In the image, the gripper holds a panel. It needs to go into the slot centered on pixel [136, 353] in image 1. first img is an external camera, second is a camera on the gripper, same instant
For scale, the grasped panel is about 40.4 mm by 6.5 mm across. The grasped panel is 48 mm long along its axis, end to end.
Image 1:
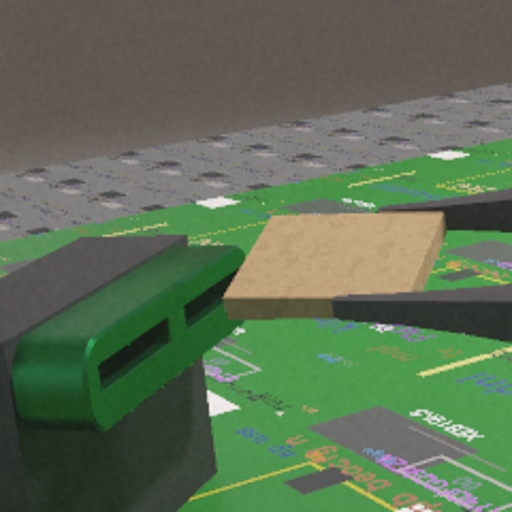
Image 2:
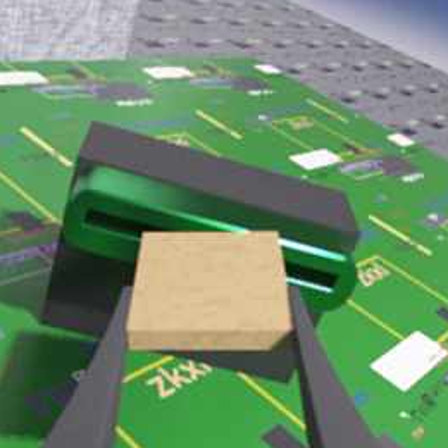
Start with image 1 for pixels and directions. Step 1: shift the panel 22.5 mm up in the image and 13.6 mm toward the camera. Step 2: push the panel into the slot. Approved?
No. That move goes the wrong way. Twist the panel 17 degrees clockwise, as seen from its rear end. Shift the panel 22.5 mm down in the image and 13.6 mm toward the camera. Then guide it straight in.
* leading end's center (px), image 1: (250, 265)
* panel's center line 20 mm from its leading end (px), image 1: (322, 264)
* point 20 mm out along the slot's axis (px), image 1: (207, 353)
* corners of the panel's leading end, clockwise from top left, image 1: (271, 215), (276, 236), (227, 319), (221, 298)
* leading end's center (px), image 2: (210, 241)
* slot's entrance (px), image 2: (141, 231)
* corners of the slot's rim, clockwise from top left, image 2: (86, 208), (200, 238), (195, 254), (82, 224)
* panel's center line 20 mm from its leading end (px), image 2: (210, 276)
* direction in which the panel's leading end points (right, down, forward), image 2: [0.02, -0.51, 0.86]
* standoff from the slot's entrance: 26.1 mm
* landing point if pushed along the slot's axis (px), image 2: (210, 202)
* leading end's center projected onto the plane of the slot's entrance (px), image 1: (159, 267)
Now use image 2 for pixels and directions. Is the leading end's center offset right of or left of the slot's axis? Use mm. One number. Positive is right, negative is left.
+22.4
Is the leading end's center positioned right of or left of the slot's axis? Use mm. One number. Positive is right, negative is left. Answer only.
+22.4
